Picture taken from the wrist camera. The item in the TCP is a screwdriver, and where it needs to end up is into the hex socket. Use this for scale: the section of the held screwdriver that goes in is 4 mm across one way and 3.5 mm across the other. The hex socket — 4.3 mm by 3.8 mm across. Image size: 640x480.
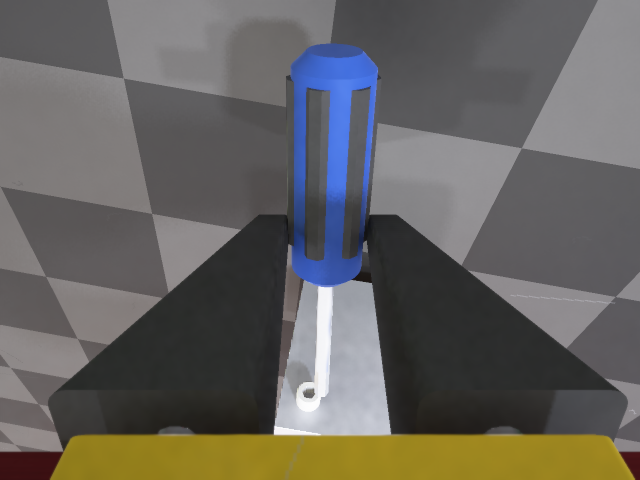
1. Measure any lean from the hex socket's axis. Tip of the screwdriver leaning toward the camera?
Yes
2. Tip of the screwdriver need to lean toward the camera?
No
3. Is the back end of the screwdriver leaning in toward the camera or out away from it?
away
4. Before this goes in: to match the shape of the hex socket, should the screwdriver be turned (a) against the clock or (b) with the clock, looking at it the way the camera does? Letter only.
b
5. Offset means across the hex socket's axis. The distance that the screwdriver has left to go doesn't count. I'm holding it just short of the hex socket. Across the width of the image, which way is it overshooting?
To the right.
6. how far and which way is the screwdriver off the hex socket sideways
4 mm right
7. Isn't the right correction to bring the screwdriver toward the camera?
No
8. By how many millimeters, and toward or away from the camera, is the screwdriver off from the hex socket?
3 mm toward the camera.
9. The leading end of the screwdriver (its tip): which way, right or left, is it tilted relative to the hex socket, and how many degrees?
Right, 4°
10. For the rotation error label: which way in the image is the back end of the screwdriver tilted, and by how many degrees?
Left, 4°
